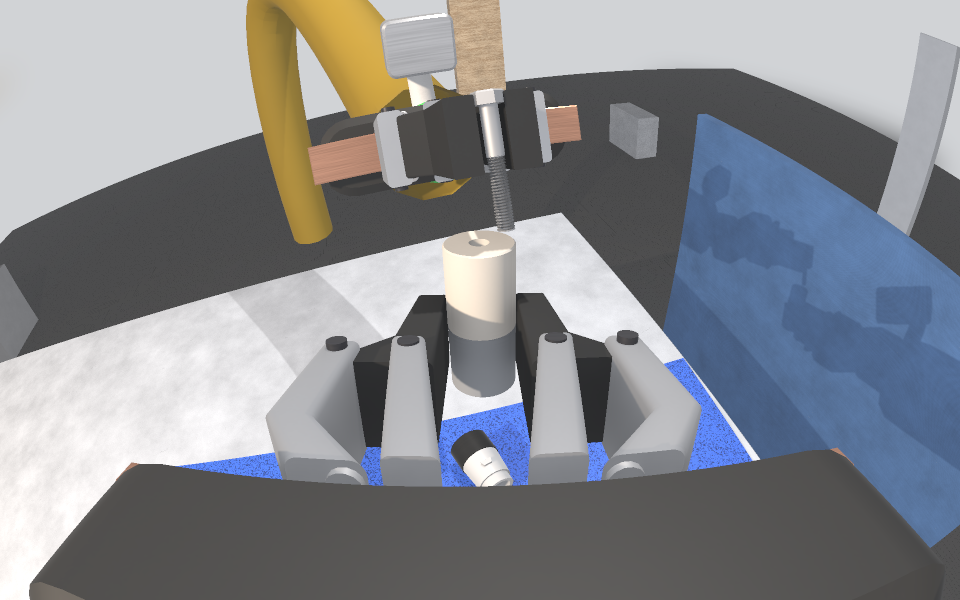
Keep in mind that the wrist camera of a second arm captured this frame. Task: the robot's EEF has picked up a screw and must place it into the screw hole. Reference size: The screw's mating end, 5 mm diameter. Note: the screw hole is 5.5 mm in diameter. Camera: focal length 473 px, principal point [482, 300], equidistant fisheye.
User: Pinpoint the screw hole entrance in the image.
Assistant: [479, 242]
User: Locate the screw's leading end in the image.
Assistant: [506, 229]
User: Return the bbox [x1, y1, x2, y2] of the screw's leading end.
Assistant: [497, 227, 515, 232]
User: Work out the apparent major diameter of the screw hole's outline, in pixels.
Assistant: 21
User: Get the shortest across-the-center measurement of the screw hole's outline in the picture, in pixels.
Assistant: 8
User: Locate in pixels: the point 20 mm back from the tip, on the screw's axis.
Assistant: [495, 154]
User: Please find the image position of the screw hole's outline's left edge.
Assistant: [468, 242]
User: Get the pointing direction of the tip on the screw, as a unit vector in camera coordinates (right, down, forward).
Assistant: [0.15, 0.93, 0.34]
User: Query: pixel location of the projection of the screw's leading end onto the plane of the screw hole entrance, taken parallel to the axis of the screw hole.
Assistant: [506, 238]
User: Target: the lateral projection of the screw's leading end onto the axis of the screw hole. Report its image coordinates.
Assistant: [478, 233]
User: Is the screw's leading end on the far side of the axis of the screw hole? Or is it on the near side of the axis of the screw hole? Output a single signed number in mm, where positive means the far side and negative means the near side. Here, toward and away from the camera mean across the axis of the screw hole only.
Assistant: 2
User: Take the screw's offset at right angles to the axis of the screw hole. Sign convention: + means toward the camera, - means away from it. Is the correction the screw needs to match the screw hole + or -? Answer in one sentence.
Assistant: The correction is +.
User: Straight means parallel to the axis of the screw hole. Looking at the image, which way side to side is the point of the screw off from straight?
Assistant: Right
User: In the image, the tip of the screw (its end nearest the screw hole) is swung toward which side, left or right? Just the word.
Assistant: right
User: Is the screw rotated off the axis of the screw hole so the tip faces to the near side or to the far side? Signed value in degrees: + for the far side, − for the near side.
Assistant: -8
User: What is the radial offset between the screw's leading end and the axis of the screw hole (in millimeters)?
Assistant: 8
